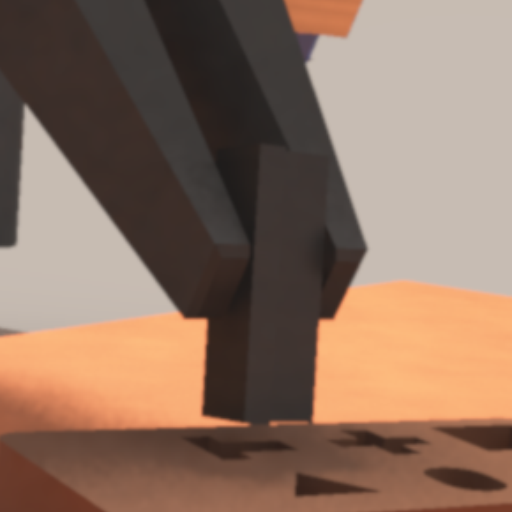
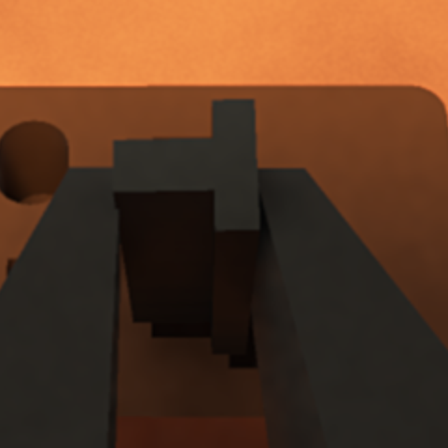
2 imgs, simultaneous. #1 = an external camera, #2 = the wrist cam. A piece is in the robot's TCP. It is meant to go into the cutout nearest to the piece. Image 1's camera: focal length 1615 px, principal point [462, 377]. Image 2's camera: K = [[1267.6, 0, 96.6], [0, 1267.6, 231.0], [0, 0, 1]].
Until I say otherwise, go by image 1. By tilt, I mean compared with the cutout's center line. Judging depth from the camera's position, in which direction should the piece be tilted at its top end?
Toward the camera's position

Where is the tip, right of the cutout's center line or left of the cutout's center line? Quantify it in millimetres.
Right, 2.3 mm

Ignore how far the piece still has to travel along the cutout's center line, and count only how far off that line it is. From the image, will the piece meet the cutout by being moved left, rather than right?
Yes

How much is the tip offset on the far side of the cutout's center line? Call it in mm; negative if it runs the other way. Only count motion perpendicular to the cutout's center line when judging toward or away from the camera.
1.2

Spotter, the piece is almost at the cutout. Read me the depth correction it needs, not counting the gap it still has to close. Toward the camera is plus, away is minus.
+1.2 mm

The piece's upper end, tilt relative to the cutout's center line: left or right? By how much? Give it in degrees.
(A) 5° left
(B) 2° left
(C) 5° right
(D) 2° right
B

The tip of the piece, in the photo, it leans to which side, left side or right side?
right
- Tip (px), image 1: [263, 421]
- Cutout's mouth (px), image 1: [245, 446]
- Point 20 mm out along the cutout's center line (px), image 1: [257, 309]
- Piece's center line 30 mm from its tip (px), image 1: [276, 213]
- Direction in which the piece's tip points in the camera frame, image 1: [-0.06, 1.00, 0.03]
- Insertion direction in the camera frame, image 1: [-0.11, 0.98, 0.17]
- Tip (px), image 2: [188, 301]
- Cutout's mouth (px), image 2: [207, 316]
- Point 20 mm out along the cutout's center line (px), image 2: [216, 234]
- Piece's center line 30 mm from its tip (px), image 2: [185, 202]
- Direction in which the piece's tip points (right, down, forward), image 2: [0.07, 0.38, 0.92]
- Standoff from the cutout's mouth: 3.8 mm
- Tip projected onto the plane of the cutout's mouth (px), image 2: [187, 315]
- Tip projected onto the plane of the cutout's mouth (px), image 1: [261, 446]

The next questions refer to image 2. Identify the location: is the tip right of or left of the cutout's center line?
Left
